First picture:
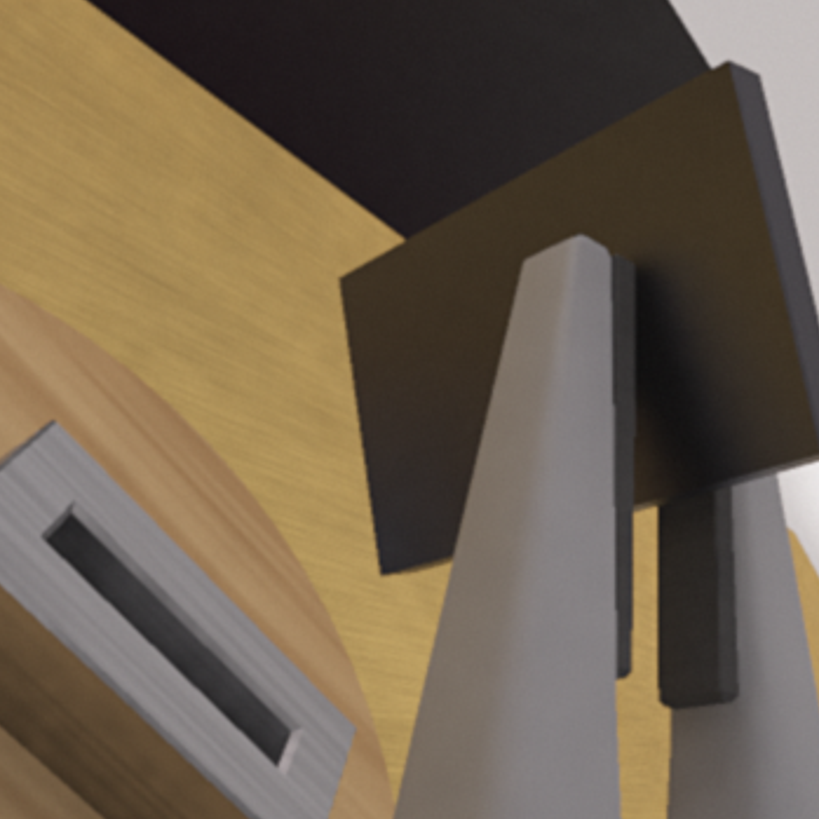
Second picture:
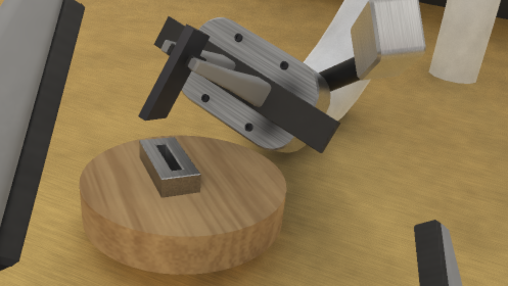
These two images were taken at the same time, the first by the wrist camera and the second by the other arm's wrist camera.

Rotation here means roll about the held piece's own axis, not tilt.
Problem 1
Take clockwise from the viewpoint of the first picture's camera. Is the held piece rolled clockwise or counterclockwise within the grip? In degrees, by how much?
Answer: Counterclockwise, 17°
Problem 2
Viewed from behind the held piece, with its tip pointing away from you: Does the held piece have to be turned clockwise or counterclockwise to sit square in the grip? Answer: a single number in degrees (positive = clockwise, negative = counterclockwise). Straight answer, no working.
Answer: 17
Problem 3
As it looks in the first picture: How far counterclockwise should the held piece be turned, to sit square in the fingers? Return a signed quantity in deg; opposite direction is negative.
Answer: -17
